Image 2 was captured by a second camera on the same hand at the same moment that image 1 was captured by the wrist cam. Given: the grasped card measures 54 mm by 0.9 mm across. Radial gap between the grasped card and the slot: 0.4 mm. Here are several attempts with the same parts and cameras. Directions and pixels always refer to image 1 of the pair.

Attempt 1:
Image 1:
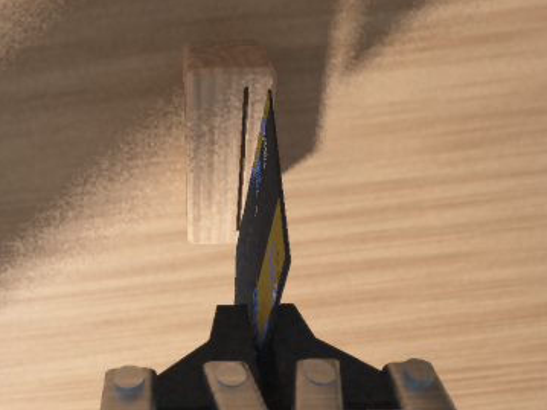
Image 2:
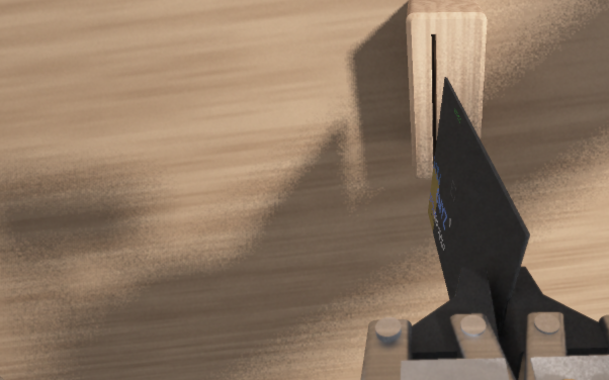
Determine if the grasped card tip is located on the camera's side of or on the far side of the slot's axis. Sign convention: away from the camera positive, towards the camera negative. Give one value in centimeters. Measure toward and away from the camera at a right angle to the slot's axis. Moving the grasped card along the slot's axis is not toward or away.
-0.72
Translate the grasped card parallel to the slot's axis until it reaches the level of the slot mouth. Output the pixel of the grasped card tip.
(243, 145)

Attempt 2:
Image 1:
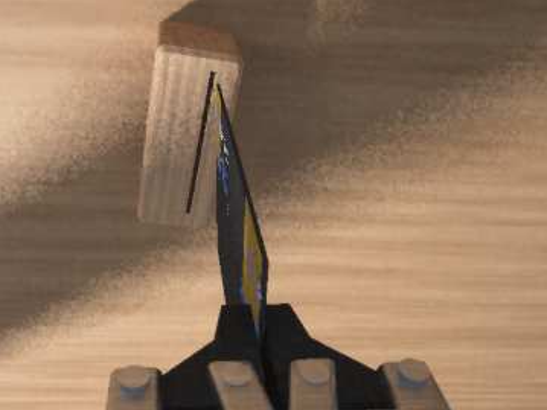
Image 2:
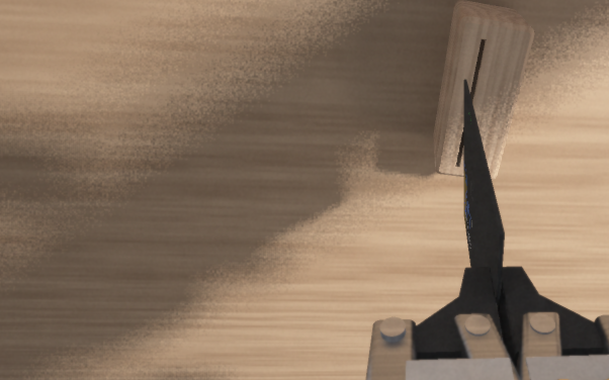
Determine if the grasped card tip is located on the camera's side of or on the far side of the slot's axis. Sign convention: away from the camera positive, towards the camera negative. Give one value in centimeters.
-0.48
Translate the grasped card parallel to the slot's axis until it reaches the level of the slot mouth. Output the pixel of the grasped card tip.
(211, 134)

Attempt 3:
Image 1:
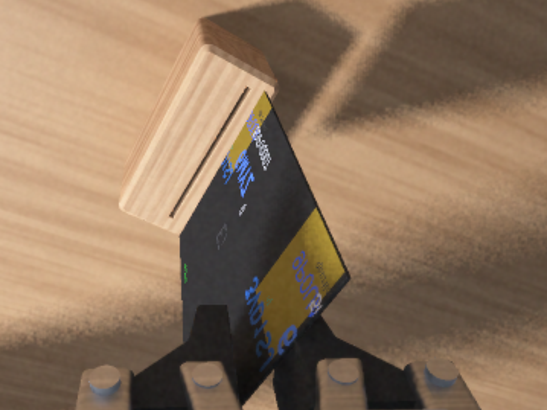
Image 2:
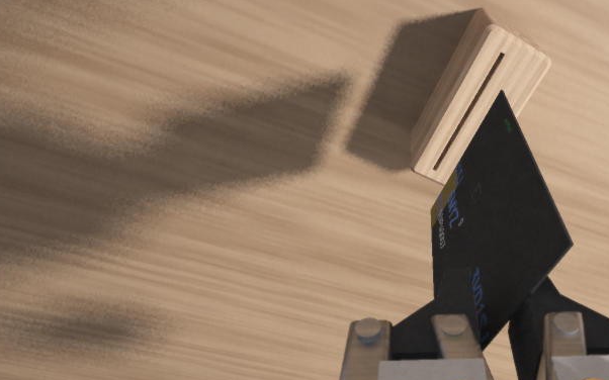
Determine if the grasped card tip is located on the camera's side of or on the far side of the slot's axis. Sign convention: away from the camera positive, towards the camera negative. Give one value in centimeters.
-0.59
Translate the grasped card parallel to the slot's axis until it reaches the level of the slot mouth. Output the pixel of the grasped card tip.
(214, 140)

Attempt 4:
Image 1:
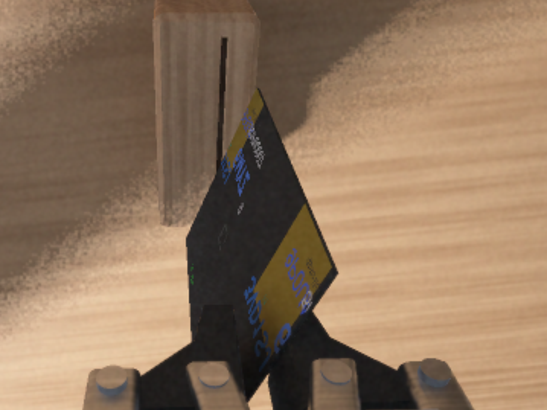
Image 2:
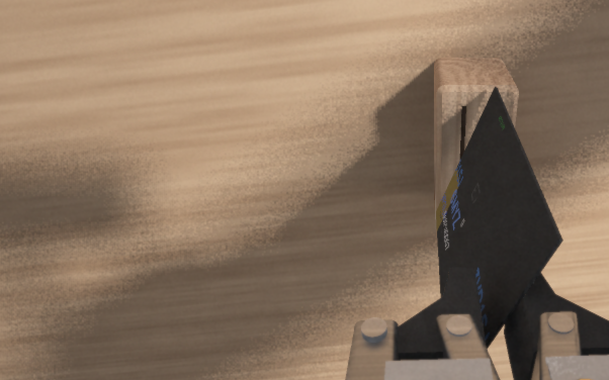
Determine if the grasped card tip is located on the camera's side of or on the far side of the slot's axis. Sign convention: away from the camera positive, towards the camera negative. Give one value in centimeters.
1.00
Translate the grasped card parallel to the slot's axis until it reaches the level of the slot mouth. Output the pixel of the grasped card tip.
(218, 164)
